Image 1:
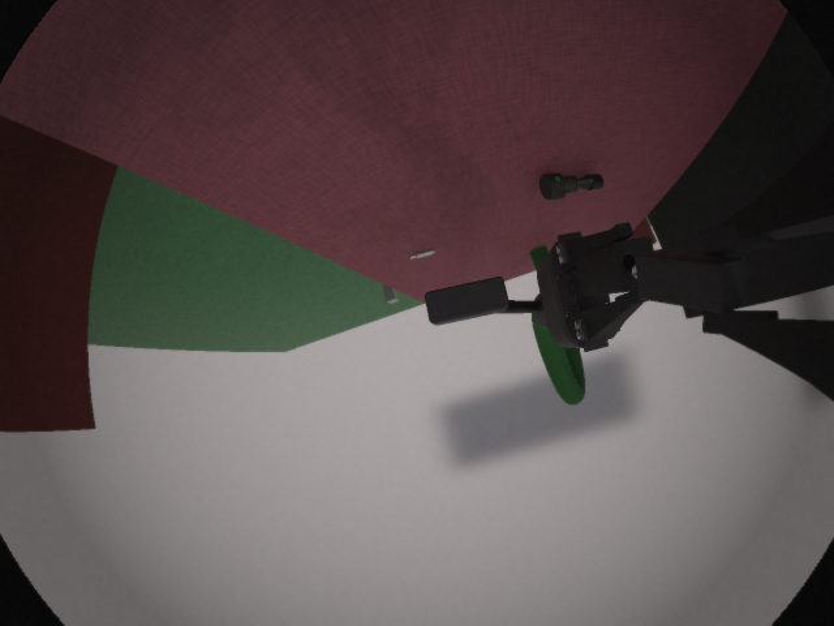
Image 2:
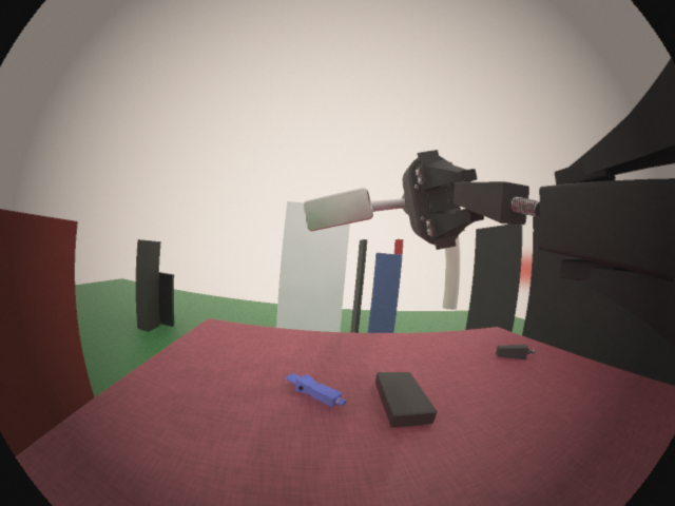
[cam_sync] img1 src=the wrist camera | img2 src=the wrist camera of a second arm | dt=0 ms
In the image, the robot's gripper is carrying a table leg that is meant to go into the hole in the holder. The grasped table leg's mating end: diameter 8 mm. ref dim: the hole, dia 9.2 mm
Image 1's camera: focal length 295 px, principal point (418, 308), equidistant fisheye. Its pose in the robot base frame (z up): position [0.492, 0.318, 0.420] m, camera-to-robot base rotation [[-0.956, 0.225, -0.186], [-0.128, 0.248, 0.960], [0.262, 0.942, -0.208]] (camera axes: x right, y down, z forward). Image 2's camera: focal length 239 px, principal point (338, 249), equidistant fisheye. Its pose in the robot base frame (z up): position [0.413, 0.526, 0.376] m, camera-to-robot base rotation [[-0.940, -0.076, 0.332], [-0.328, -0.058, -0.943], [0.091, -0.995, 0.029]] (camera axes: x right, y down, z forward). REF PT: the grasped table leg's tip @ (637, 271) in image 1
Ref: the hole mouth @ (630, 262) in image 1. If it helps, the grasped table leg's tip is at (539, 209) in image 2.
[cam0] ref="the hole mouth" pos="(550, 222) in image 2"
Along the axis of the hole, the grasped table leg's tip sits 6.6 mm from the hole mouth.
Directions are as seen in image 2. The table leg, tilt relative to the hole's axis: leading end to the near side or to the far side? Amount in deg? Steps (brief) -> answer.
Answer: Leading end at (539, 209)
50 mm back along its center line: (481, 197)
If it were straight, that would be at (482, 210)
The difference has a component of 1.8 px to the near side
At about 1.2 px/mm, that's 1.8 / 1.2 = 1.5 mm
Its rear end leans asin(1.5 / 50) = 2° that way, so its leading end points to the far side
=> Far side, 2°

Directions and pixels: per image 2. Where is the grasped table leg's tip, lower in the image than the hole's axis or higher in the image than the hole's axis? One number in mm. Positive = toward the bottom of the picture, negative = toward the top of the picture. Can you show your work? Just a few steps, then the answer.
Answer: Leading end at (539, 209), hole at (550, 222)
Gap along the axis ≈ 6.6 mm
Pushed straight in, it lands at (549, 209)
Its miss has a component of 12.7 px toward the top of the picture
Scale that way ≈ 2.23 px/mm
Offset = 12.7 / 2.23 = 5.7 mm
=> -5.7

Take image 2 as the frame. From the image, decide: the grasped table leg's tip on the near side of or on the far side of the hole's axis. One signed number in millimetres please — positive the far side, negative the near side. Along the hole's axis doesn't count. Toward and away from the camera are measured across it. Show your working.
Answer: Image 2: leading end at (539, 209), hole at (550, 222)
Image 1: leading end at (637, 271), hole at (630, 262)
Let g be the gap along the axis, d the offset away from image 2's camera, and s the offset downward in image 2
s ≈ -5.7 mm
In image 2 it looks 5.9 mm out along the axis: 0.79 g - 0.61 d - 0.02 s = 5.9
In image 1 it looks 2.1 mm out along the axis: 0.52 g + 0.85 d + 0.09 s = 2.1
Solving: g = 6.6 mm, d = -1.0 mm
=> -1.0

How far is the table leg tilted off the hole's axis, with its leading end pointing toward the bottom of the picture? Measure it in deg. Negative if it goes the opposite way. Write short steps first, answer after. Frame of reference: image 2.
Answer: Leading end at (539, 209)
50 mm back along its center line: (481, 197)
If it were straight, that would be at (482, 210)
The difference has a component of 12.8 px toward the top of the picture
At about 1.56 px/mm, that's 12.8 / 1.56 = 8.2 mm
Its rear end leans asin(8.2 / 50) = 9° that way, so its leading end points toward the bottom of the picture
=> 9
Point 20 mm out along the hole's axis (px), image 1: (649, 256)
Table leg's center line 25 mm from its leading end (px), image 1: (662, 274)
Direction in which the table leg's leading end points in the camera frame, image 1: [0.19, -0.17, 0.97]
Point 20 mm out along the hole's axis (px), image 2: (522, 220)
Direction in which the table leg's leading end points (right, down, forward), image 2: [0.07, 0.29, -0.95]
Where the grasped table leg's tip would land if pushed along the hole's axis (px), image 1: (631, 272)

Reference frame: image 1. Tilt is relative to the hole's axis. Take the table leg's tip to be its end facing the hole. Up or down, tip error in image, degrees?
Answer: Up 9°

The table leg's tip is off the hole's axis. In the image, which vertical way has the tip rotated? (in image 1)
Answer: Up
